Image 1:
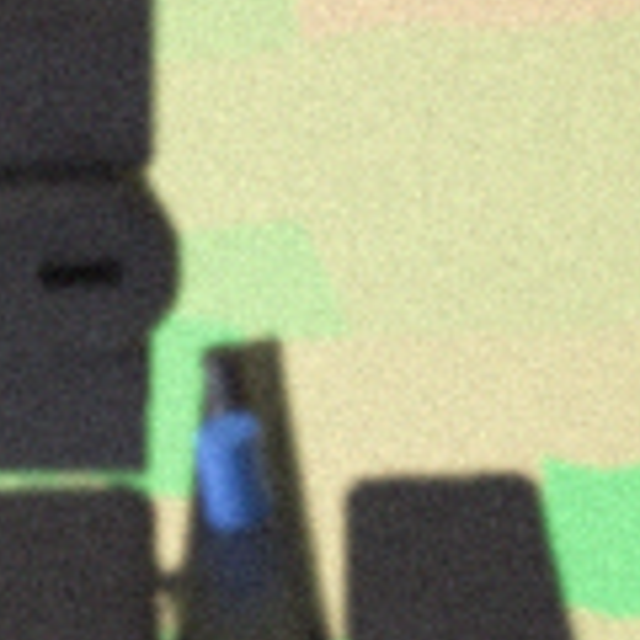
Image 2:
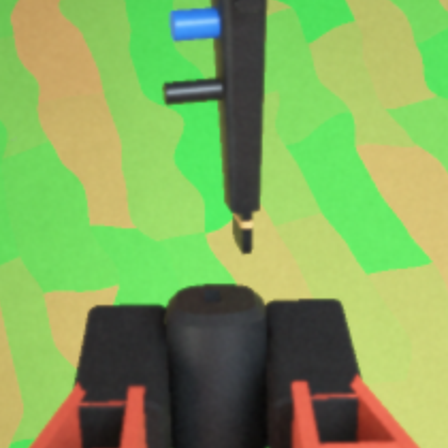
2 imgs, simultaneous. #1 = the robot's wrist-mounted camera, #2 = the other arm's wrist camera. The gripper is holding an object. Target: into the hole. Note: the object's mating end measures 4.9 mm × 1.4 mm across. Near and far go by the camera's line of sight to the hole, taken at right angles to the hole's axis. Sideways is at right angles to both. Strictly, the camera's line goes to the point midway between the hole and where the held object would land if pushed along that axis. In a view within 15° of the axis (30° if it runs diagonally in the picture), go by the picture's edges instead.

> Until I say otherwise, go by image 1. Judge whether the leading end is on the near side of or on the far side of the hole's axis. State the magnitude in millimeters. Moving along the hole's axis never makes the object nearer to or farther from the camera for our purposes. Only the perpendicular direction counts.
Far side, 7.7 mm

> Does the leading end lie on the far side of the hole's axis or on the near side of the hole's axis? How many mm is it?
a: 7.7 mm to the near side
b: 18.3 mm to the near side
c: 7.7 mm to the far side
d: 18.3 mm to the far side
c

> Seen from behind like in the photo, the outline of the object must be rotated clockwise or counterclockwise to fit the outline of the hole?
clockwise

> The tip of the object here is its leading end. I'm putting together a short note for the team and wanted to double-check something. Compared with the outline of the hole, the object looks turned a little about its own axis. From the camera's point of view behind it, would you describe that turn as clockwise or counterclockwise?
Counterclockwise

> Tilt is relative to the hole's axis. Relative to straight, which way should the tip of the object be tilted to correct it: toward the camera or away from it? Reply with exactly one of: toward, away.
toward

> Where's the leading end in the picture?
[245, 346]

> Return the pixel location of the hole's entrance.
[81, 274]

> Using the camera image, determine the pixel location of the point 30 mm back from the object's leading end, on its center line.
[252, 576]

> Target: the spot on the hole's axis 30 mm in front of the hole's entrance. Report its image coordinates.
[175, 491]

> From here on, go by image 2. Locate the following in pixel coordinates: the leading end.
[242, 247]

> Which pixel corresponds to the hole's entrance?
[212, 295]

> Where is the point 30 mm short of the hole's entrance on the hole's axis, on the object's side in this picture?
[203, 27]

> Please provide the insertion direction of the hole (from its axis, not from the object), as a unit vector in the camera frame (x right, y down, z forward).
[0.02, 0.95, 0.33]

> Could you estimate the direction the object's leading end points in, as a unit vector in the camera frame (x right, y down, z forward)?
[0.02, 0.86, 0.51]

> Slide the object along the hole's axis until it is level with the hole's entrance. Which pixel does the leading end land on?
[243, 274]

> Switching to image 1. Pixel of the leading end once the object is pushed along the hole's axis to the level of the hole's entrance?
[233, 325]

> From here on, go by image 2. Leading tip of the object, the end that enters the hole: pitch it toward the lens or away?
Toward the lens
